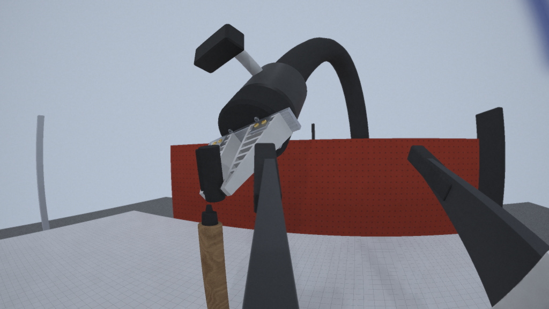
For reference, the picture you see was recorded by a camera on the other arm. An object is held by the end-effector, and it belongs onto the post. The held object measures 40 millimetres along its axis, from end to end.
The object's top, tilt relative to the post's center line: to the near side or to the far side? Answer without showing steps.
Near side
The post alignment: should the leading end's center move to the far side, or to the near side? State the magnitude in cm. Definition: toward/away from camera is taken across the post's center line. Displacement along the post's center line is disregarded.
Unclear from this view: somewhere between 1.3 cm to the near side and 0.3 cm to the far side. I'd look again from closer, or from another side.
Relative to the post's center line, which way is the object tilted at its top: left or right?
Left
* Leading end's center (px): [215, 198]
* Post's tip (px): [208, 204]
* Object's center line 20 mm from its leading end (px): [211, 173]
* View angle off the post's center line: 78.5°
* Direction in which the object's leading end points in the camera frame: [0.07, 0.98, 0.21]
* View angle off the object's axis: 70.0°
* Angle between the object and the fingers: 61.5°
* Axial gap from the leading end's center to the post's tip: 0.3 cm
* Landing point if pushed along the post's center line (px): [215, 202]
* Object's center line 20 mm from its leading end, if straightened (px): [214, 172]
